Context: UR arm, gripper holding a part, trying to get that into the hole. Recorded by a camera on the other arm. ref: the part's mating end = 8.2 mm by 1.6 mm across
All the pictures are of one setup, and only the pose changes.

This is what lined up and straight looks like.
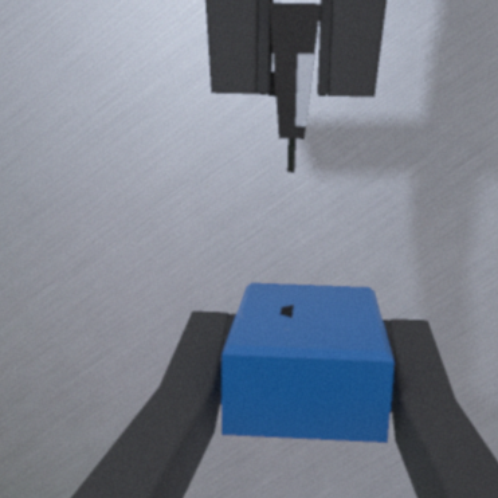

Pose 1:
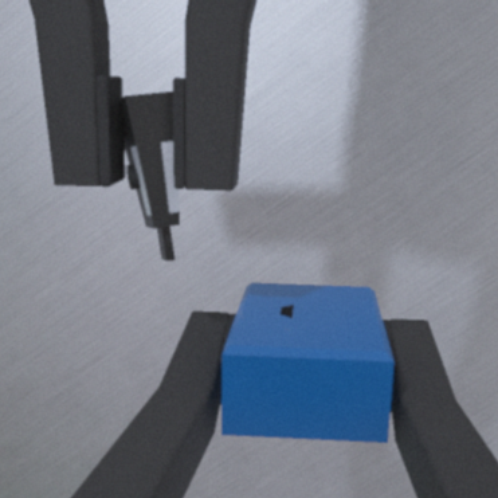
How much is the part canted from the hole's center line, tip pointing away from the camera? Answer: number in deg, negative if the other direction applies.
-6
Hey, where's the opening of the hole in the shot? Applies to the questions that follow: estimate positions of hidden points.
[286, 310]
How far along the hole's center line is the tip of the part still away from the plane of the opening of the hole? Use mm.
12.5 mm

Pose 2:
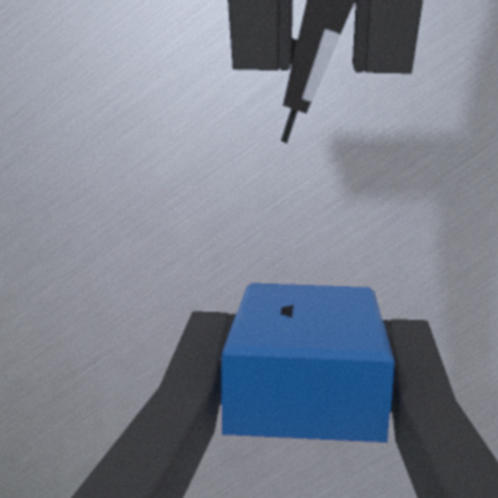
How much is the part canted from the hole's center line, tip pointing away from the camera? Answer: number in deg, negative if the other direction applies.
2
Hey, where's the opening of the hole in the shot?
[286, 310]
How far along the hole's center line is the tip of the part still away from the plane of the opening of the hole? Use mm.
35.0 mm

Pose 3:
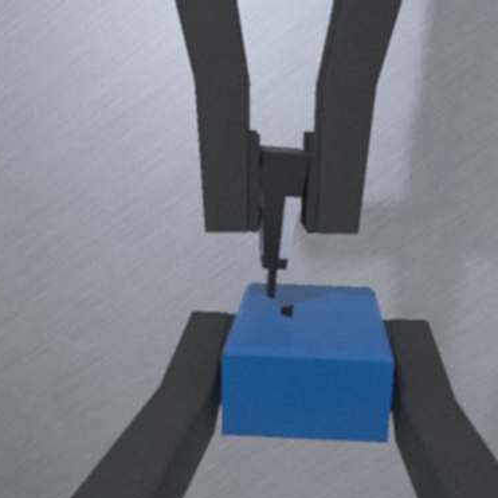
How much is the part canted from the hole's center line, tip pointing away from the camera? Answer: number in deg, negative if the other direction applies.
-1
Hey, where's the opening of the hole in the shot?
[286, 310]
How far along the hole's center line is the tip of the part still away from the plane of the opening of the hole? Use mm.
2.5 mm

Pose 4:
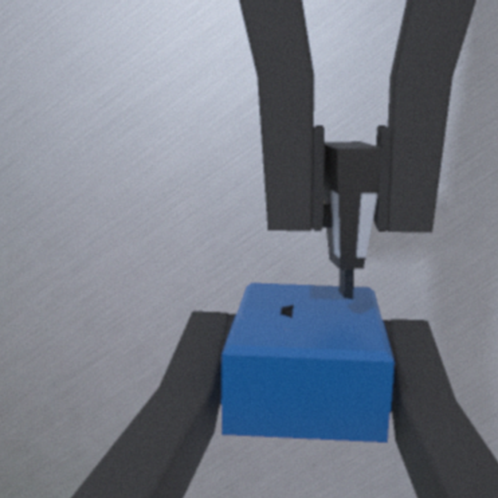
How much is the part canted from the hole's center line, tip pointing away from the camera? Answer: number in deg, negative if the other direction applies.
0
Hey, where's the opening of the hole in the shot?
[286, 310]
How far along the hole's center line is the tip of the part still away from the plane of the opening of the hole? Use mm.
4.1 mm

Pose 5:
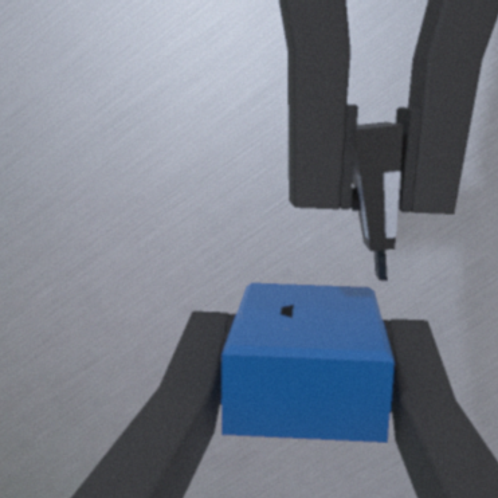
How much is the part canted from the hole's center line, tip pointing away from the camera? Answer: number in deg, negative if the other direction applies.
0
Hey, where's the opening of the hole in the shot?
[286, 310]
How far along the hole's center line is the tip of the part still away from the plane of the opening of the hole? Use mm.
8.1 mm

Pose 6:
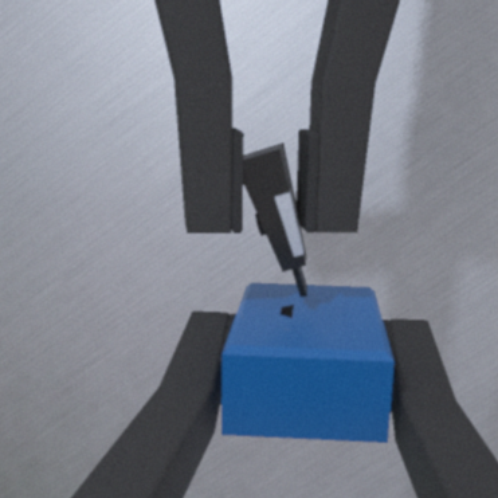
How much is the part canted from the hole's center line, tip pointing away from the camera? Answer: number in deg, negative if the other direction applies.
-1
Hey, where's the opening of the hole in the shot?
[286, 310]
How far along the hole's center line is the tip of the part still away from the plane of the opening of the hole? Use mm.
3.6 mm

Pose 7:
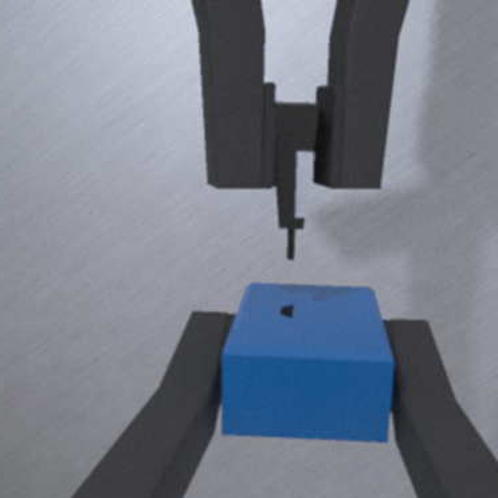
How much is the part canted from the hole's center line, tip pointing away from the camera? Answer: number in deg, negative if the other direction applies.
0
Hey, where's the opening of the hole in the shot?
[286, 310]
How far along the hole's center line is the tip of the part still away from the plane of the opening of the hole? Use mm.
11.7 mm
